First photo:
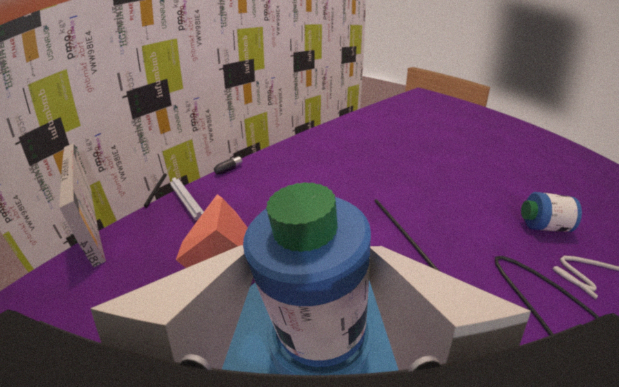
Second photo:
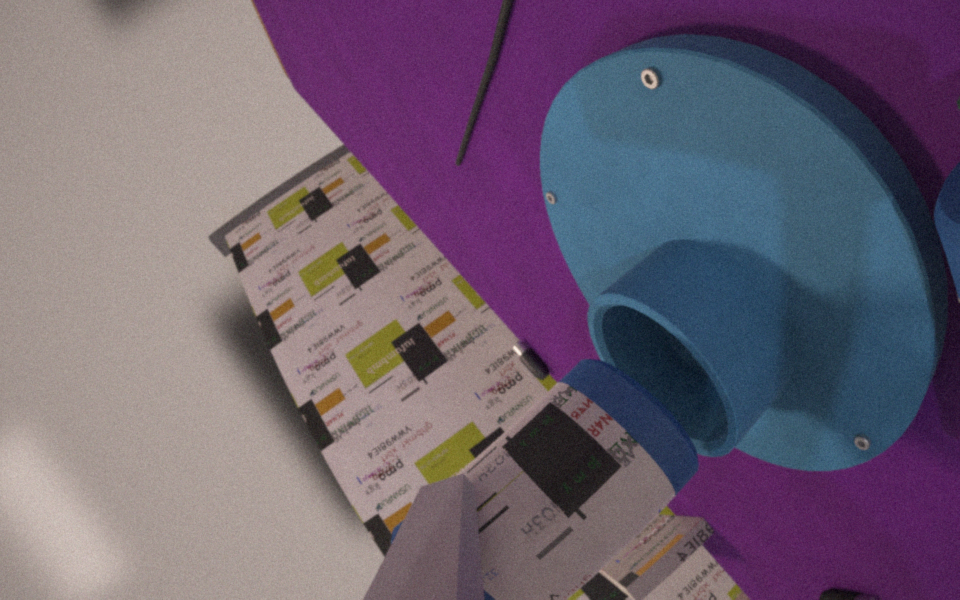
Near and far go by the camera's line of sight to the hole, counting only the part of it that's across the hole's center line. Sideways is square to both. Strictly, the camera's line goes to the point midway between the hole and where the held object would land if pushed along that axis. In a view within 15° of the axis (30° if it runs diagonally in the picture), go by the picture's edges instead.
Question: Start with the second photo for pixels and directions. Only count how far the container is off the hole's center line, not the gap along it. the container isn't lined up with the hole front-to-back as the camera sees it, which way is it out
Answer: forward, toward the camera

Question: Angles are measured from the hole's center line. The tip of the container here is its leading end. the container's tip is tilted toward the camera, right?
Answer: yes

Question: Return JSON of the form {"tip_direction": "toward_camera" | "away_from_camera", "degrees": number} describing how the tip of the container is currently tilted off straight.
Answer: {"tip_direction": "toward_camera", "degrees": 5}

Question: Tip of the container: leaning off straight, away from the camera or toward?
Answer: Toward

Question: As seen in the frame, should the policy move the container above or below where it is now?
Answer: Above

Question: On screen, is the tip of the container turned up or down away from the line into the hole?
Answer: up

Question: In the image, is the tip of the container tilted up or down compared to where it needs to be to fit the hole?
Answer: up
